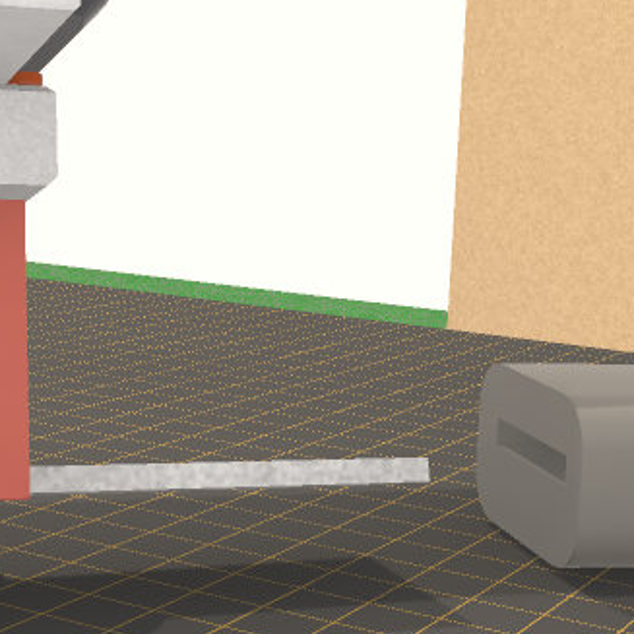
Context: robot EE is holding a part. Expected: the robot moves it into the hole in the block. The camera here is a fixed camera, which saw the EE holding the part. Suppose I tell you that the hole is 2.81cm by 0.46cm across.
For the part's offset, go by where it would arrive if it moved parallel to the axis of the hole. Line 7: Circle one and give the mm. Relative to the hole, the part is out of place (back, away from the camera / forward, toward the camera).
Forward, toward the camera, 6.1 mm

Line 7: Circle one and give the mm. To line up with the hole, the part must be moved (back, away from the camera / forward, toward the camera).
Back, away from the camera, 6.1 mm

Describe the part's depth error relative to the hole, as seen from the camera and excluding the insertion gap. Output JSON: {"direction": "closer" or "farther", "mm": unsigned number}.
{"direction": "closer", "mm": 6.1}

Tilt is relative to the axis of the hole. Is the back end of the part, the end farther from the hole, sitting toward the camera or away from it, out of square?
Toward the camera

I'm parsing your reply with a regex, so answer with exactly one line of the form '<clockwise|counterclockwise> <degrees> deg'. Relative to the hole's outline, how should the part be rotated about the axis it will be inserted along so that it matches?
clockwise 15 deg

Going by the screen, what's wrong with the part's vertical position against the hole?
It's low

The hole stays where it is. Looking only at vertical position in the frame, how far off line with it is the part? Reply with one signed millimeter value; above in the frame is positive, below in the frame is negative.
-3.4 mm
